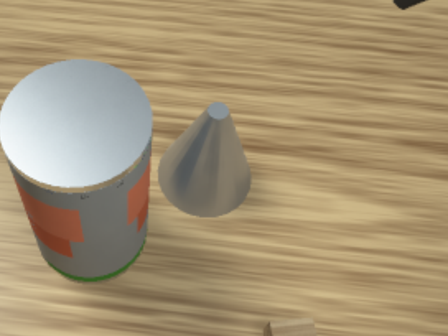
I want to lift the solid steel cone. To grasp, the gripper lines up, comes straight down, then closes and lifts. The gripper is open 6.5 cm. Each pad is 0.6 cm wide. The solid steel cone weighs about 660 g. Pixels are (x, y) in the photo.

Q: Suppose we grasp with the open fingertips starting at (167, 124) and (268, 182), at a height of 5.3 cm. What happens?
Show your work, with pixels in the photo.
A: Way in: clear.
The fingers overlap it by 1.0 cm from their tips.
They only catch its edge, so the first finger pushes it aside.
Answer: A finger catches its edge, and pushes it aside.
